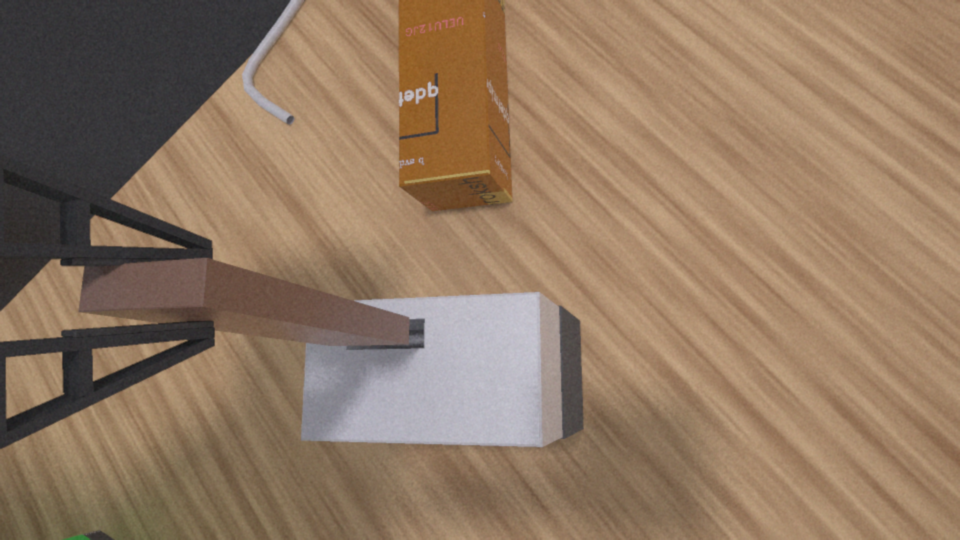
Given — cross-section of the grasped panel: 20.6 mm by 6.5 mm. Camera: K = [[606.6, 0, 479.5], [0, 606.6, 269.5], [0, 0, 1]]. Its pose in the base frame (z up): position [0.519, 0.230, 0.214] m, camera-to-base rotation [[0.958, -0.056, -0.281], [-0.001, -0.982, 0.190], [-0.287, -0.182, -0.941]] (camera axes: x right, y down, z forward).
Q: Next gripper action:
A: It's lined up and straight, so push it straight in.
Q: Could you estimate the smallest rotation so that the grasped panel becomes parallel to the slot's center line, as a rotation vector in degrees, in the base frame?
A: [0, -1, 0]
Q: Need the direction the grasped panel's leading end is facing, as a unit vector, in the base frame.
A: [-0.01, 0.00, -1.00]
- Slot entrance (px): [384, 334]
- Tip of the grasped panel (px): [369, 331]
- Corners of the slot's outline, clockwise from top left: [347, 321], [424, 318], [424, 348], [346, 350]
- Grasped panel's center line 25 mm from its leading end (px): [314, 320]
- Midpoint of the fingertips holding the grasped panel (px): [206, 293]
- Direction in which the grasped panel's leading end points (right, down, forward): [0.28, 0.19, 0.94]
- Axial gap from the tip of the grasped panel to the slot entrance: 8 mm
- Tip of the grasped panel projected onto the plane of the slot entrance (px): [383, 334]
